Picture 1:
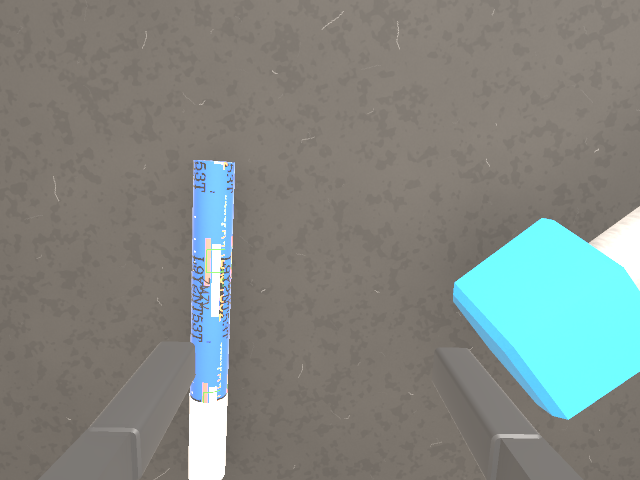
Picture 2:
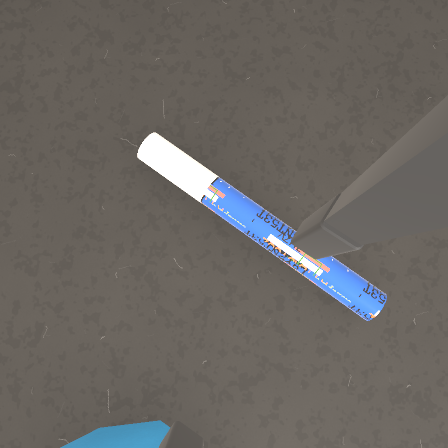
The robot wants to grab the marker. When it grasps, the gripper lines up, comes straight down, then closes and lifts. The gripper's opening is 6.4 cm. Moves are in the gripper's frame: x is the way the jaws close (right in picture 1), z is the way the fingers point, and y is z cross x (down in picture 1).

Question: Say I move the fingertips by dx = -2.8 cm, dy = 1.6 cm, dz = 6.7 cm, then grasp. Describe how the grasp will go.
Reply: It's held firmly, and lifts cleanly.

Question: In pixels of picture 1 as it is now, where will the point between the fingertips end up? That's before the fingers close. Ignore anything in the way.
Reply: [247, 323]
